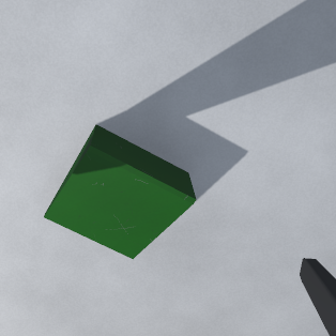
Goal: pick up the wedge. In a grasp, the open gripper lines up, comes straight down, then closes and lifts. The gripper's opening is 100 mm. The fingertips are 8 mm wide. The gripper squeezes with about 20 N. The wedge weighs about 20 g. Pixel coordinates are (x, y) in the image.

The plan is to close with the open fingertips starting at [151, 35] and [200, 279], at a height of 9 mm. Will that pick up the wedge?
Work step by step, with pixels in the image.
Way in: clear.
The fingers overlap it by 11 mm from their tips.
They meet a corner or a slope.
That's too steep for friction to hold.
Answer: No
